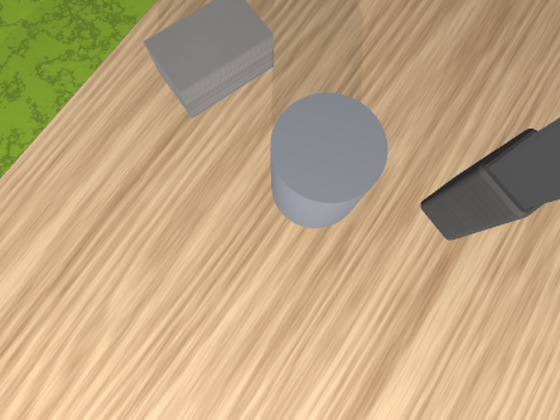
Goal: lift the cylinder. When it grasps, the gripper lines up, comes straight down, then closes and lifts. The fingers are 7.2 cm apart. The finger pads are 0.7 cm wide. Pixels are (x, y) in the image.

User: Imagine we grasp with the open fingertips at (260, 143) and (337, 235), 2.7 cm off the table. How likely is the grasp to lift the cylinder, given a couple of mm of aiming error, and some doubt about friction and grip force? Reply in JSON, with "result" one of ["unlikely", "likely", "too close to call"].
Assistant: {"result": "too close to call"}
